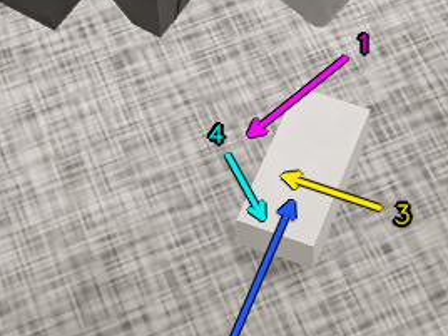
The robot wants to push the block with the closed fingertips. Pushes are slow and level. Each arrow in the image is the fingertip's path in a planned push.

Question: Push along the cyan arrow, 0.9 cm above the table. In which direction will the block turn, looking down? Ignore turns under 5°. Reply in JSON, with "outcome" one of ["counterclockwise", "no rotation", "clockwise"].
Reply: {"outcome": "counterclockwise"}
